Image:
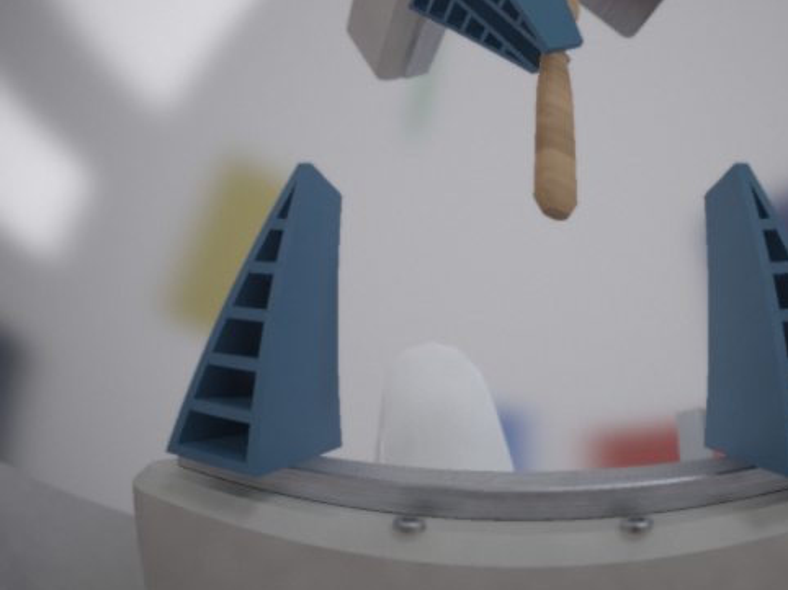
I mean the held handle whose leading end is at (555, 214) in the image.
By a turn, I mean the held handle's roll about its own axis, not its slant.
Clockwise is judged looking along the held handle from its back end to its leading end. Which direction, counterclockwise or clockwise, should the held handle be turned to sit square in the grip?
clockwise
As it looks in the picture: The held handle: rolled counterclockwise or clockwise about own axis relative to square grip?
clockwise
